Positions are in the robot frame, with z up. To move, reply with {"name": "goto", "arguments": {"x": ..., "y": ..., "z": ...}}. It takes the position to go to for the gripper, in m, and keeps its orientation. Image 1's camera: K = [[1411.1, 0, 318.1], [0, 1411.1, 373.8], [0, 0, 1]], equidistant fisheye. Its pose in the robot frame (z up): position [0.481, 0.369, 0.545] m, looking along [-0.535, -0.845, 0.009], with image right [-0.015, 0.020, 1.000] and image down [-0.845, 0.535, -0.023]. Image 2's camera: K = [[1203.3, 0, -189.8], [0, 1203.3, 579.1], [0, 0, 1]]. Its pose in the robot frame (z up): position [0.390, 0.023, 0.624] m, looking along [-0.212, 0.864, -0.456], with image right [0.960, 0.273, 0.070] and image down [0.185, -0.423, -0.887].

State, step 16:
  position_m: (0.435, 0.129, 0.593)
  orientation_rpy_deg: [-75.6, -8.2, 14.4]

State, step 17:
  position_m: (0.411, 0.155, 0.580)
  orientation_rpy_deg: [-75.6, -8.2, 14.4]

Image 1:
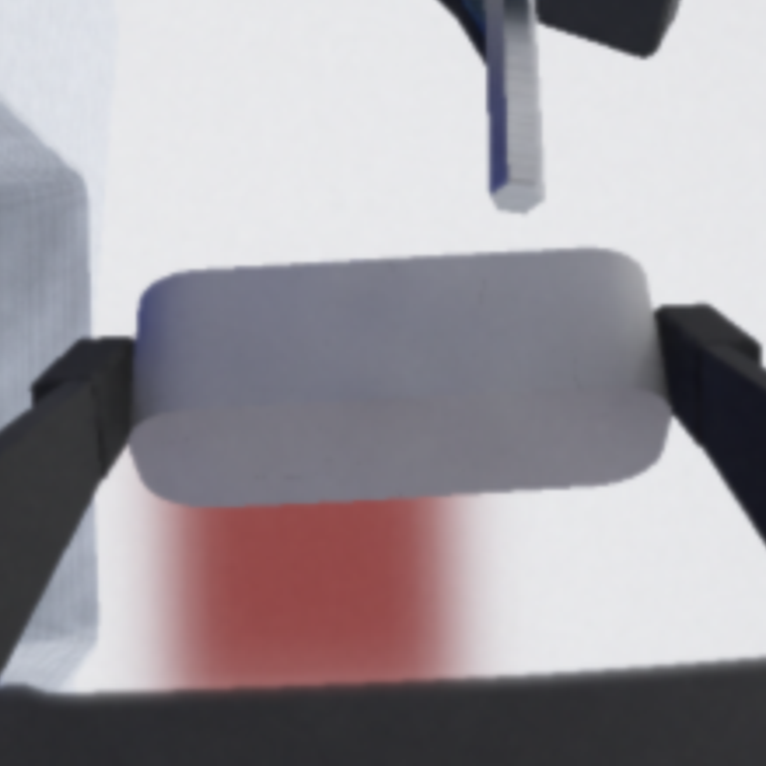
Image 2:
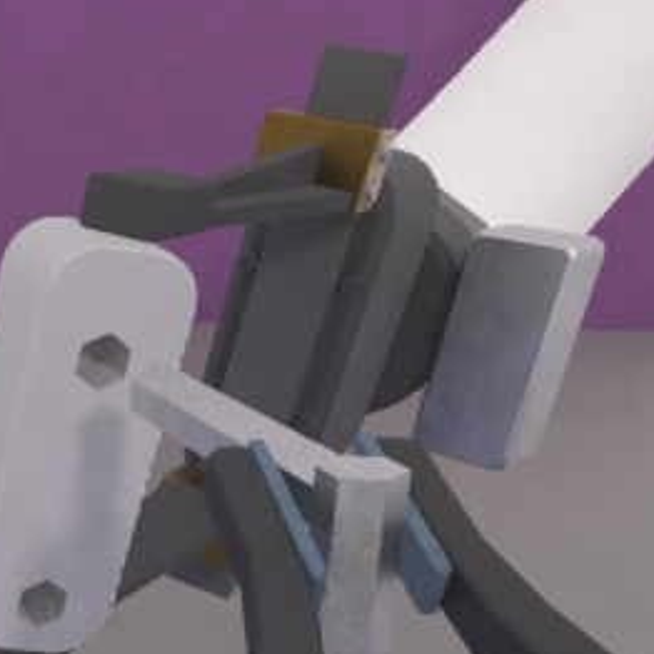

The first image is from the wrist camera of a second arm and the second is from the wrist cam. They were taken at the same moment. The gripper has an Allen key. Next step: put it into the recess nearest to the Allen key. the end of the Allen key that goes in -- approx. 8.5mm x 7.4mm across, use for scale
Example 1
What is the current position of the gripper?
(0.411, 0.155, 0.580)

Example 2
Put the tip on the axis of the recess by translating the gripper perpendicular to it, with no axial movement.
{"name": "goto", "arguments": {"x": 0.411, "y": 0.155, "z": 0.578}}

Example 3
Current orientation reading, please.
[-75.6, -8.2, 14.4]
